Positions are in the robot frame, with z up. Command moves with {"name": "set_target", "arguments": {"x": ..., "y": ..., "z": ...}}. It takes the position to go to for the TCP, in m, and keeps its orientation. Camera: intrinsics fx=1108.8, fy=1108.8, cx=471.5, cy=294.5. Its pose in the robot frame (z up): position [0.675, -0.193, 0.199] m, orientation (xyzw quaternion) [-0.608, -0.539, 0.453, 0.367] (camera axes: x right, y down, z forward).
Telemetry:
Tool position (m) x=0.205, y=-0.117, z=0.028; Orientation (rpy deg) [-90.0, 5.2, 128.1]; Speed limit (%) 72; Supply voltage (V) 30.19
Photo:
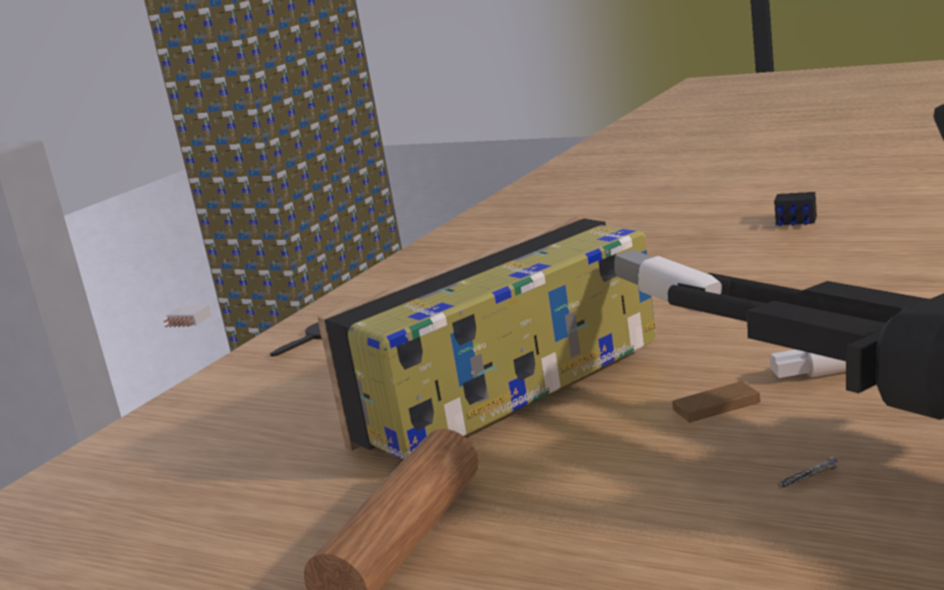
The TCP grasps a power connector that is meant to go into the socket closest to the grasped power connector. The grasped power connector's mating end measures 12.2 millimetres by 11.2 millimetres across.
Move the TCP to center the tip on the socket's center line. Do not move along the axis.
{"name": "set_target", "arguments": {"x": 0.205, "y": -0.118, "z": 0.024}}
